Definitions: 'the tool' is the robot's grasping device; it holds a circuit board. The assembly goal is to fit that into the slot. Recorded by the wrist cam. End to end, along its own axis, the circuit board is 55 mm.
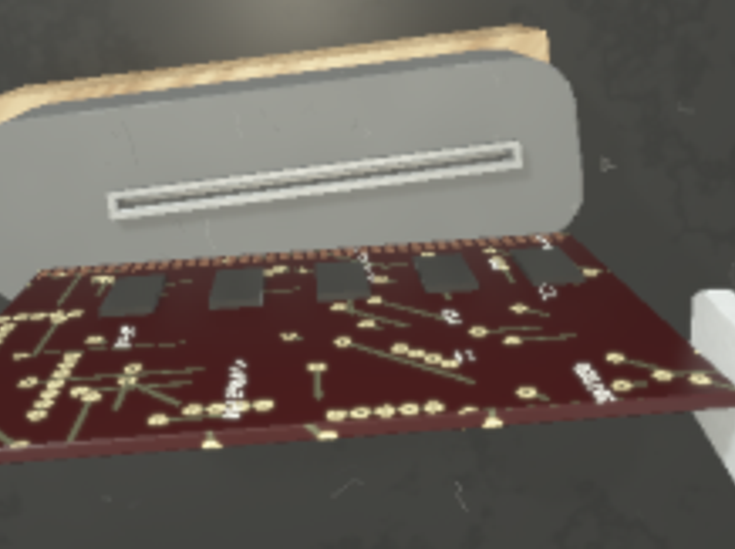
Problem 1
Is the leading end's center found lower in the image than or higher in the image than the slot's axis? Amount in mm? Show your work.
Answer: Leading end at (306,255), slot at (315,180)
Gap along the axis ≈ 46.3 mm
Pushed straight in, it lands at (304,186)
Its miss has a component of 6.6 px toward the bottom of the picture
Scale that way ≈ 4.81 px/mm
Offset = 6.6 / 4.81 = 1.4 mm
Answer: 1.4 mm lower
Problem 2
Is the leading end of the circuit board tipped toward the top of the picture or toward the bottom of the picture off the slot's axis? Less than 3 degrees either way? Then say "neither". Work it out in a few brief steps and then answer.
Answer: Leading end at (306,255)
50 mm back along its center line: (312,408)
If it were straight, that would be at (312,408)
The difference has a component of 0.0 px toward the bottom of the picture
At about 9.84 px/mm, that's 0.0 / 9.84 = 0.0 mm
Its tail end leans asin(0.0 / 50) = 0° that way
Answer: neither
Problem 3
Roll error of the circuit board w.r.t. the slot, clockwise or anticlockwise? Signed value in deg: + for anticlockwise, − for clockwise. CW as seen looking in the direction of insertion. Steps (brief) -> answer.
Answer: Across its leading end, its midline runs from (53,273) to (556,237)
Matched to the slot, that would run from (55,287) to (555,223)
So it's rolled about 3° clockwise
Answer: -3
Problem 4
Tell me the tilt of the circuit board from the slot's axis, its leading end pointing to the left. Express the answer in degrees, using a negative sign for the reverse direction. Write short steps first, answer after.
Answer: Leading end at (306,255)
50 mm back along its center line: (312,408)
If it were straight, that would be at (312,408)
The difference has a component of 0.0 px to the left
At about 10.15 px/mm, that's 0.0 / 10.15 = 0.0 mm
Its tail end leans asin(0.0 / 50) = 0° that way
Answer: 0
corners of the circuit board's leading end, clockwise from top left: (52,268), (556,232), (556,242), (53,278)
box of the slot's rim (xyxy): [123, 151, 506, 209]
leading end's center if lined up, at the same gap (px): (322,246)
